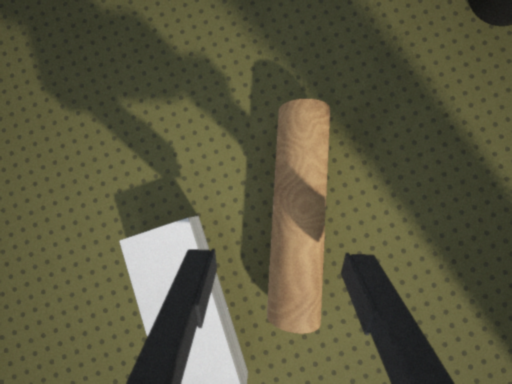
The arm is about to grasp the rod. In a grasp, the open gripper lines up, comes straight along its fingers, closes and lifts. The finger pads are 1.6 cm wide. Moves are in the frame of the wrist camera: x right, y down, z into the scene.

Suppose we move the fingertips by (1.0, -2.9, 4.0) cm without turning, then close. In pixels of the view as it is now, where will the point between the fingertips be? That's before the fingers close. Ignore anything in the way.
(286, 205)

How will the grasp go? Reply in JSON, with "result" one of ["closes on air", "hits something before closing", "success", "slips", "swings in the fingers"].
{"result": "success"}

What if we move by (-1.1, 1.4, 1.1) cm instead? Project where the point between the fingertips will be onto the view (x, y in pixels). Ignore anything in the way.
(258, 278)

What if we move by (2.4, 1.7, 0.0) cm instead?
(322, 291)

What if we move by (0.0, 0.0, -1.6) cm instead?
(282, 270)
